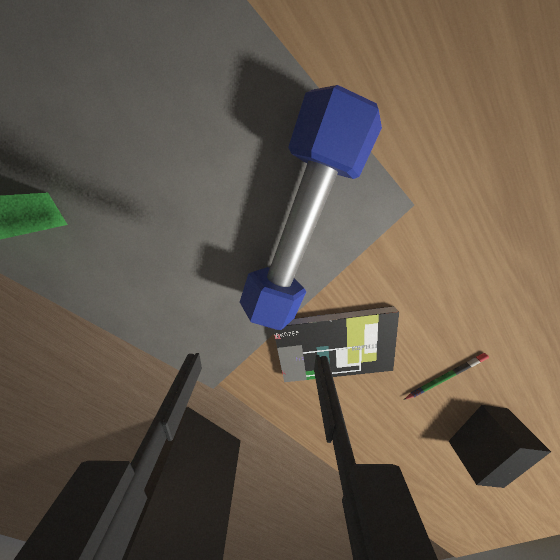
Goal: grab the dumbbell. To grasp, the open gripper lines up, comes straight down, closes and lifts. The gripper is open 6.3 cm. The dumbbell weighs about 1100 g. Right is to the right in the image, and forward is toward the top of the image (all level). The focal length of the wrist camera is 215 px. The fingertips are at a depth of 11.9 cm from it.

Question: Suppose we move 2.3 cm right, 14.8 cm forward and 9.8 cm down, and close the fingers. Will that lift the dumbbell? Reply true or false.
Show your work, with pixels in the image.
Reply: Open fingertips: (248, 84) and (342, 87)
Their height above the table: 2.2 cm
Way in: clear.
The fingers overlap it by 1.8 cm from their tips.
They only catch its edge, so the first finger pushes it aside.
Answer: false

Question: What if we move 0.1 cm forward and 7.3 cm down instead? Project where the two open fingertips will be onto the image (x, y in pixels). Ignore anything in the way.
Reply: (228, 295) and (302, 296)

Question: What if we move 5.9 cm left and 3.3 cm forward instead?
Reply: (68, 309) and (198, 311)

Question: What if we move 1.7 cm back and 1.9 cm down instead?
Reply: (214, 357) and (308, 359)

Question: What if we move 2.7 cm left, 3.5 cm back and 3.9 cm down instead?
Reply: (190, 355) and (270, 356)
